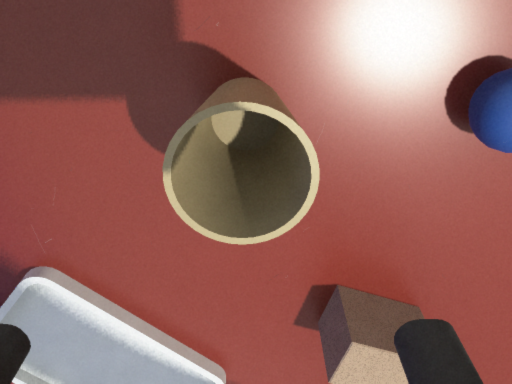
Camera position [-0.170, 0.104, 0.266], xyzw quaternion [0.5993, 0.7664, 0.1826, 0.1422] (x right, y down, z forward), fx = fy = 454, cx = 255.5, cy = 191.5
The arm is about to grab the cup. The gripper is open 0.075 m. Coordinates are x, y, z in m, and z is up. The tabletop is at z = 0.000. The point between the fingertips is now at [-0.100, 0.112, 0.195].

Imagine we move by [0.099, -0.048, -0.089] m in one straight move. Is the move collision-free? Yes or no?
Yes
